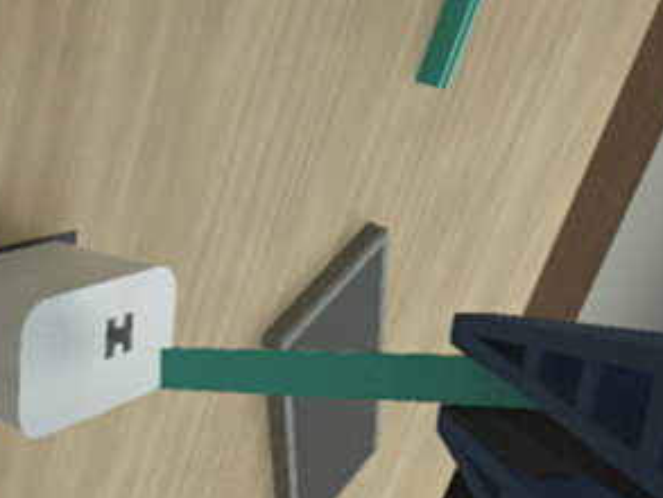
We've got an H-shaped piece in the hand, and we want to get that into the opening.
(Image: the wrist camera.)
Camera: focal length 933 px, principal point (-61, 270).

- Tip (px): (165, 367)
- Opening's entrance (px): (119, 335)
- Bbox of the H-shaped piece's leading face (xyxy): [159, 346, 171, 388]
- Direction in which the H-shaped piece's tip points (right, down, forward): [-0.86, 0.02, 0.51]
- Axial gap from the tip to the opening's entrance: 11 mm
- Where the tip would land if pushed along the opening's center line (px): (118, 351)
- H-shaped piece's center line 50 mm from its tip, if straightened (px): (434, 459)
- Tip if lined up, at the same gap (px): (166, 351)

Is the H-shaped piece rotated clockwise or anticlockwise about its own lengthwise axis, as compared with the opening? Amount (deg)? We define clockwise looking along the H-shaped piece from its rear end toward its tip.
Clockwise, 15.0°

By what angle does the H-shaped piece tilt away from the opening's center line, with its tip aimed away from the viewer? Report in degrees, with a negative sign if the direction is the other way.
-14.7

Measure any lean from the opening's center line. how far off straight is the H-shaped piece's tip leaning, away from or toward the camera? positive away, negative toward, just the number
-14.7°

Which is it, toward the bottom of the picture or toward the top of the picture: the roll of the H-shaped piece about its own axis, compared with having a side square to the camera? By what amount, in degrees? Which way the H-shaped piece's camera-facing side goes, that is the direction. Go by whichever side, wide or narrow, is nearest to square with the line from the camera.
Down, 2.9°

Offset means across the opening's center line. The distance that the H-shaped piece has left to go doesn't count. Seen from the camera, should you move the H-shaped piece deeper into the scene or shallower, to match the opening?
Shallower

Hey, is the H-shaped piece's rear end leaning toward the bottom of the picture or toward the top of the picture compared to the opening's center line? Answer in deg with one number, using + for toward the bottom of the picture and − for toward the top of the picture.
-16.3

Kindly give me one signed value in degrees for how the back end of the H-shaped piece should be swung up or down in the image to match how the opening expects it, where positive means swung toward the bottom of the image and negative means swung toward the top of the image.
+16.3°

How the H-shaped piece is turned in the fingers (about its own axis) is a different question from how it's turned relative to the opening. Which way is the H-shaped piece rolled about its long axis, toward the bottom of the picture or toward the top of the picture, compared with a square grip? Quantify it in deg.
Up, 16.6°
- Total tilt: 21.8°
